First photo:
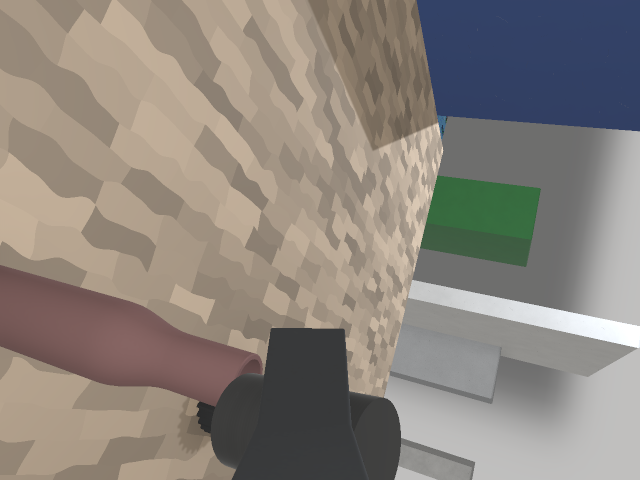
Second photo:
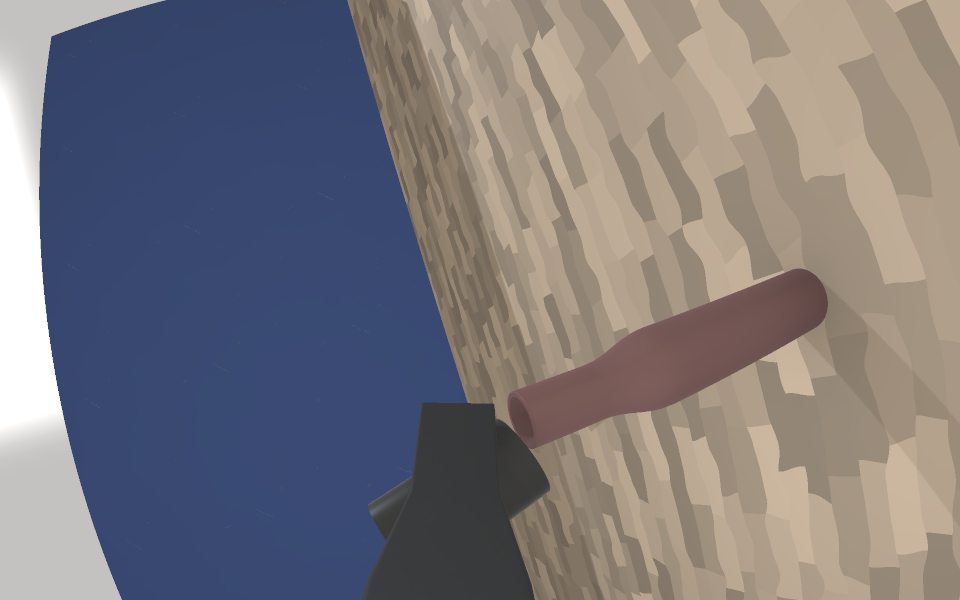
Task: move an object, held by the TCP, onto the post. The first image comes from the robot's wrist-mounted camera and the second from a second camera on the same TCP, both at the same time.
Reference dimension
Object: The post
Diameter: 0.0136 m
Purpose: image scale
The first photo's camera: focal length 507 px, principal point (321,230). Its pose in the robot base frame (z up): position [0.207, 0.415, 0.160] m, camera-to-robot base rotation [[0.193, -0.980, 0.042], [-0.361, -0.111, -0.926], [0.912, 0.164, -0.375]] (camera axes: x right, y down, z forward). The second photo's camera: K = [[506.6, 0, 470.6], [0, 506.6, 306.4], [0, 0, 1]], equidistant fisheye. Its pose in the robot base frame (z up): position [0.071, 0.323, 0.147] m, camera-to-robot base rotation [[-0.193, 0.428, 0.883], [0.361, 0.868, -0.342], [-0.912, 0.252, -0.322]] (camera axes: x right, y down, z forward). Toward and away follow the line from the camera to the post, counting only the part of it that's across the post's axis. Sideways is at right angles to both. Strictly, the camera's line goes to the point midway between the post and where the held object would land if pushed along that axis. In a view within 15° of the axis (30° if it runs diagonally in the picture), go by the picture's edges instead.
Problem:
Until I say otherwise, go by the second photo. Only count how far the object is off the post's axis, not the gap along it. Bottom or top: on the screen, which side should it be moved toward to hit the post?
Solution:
top
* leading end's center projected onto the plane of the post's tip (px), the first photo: (226,412)
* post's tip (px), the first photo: (248,383)
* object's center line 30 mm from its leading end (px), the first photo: (369,452)
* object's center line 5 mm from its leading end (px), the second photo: (503,469)
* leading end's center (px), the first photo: (243,419)
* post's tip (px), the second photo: (521,420)

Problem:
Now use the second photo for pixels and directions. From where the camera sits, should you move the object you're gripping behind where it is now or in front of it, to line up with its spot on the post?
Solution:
Behind

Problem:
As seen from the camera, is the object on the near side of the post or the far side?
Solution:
near
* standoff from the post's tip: 4 mm
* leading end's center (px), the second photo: (522,454)

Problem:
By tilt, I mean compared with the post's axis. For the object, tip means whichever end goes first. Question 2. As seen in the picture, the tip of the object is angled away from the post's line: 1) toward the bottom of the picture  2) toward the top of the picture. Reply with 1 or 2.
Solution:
2

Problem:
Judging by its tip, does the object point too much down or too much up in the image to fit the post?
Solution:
up
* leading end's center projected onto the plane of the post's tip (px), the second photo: (541,447)

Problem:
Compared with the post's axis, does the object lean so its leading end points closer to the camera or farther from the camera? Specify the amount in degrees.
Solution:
closer, 8°

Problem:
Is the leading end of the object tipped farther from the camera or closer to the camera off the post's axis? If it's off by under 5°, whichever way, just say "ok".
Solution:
closer
